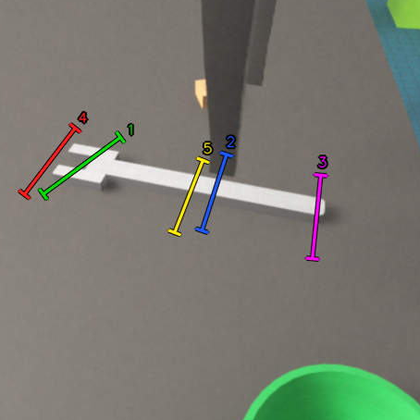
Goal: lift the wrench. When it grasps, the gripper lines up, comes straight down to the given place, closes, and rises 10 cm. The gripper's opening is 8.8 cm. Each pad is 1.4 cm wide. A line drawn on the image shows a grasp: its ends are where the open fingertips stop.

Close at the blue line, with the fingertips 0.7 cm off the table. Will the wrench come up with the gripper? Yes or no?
Yes
